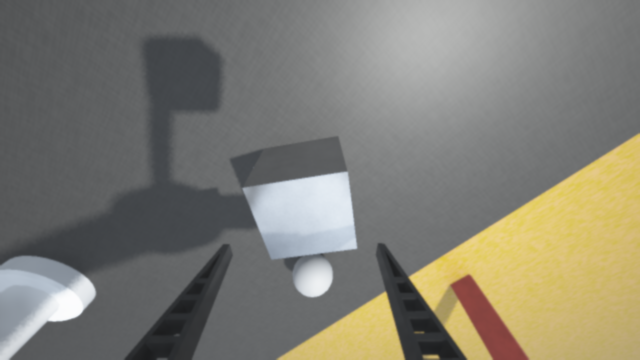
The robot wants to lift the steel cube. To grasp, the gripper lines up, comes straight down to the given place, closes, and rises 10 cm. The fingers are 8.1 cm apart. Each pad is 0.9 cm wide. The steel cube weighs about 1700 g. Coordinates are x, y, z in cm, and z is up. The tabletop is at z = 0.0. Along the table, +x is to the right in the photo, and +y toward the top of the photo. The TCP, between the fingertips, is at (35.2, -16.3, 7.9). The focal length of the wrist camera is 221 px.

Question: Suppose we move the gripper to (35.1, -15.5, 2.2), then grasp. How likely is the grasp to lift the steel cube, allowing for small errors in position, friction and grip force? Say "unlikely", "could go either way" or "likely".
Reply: could go either way
